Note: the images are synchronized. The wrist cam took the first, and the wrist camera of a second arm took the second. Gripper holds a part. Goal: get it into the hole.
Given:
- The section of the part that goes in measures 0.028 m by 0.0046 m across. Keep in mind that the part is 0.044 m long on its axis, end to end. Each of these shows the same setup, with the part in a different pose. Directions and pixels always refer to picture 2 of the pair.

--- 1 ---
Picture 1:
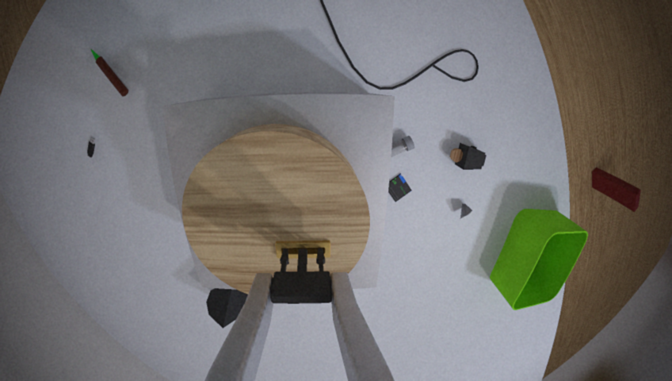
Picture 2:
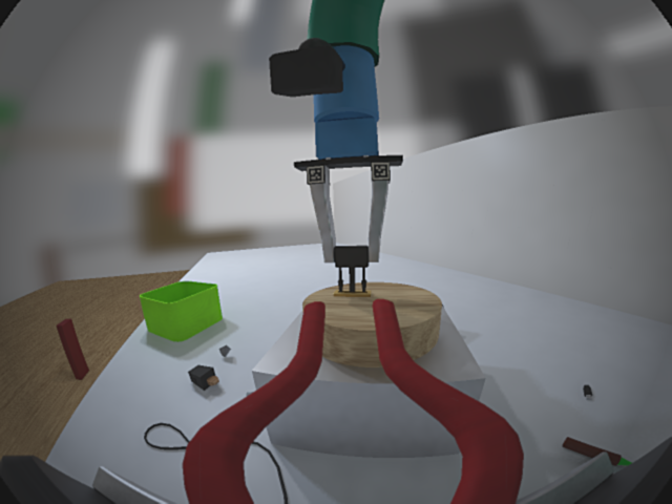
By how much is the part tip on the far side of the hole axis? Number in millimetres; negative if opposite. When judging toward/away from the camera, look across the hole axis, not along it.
0
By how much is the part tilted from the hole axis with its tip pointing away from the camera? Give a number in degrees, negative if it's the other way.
0
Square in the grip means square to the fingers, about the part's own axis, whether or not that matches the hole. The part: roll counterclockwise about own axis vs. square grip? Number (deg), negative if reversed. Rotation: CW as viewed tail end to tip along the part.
0
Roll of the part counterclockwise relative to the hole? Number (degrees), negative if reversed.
0
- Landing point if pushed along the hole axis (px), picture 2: x=352, y=291
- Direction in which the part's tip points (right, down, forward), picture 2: [0.04, 0.99, 0.14]

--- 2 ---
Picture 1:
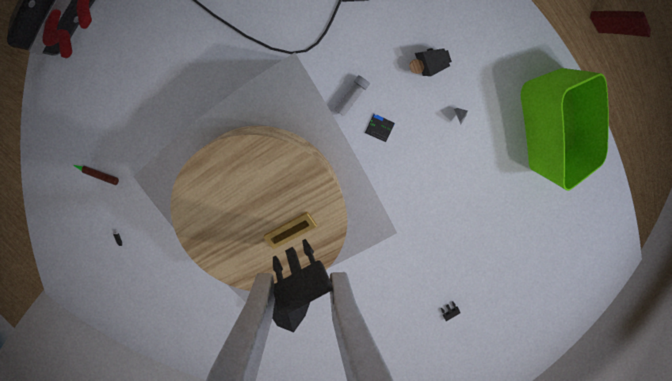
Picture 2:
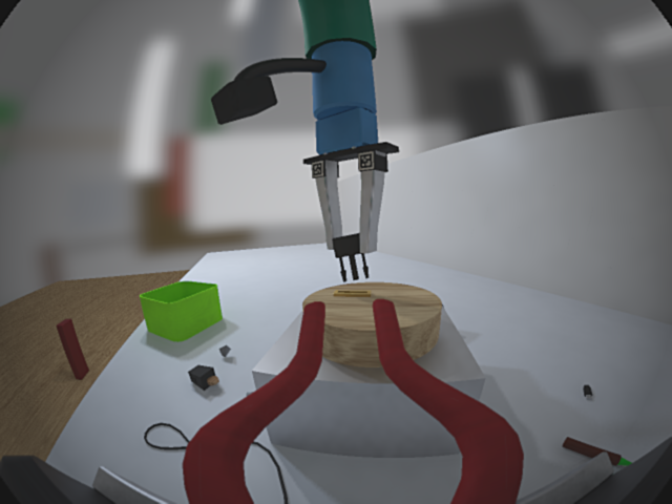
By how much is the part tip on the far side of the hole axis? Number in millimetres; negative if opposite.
+6
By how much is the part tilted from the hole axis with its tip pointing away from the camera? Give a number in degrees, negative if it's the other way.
-8
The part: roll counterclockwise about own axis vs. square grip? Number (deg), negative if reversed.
+26
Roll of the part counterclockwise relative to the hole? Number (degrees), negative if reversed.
-4
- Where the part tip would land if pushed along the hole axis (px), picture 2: x=356, y=290
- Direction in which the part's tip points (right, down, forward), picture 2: [0.19, 0.98, -0.01]
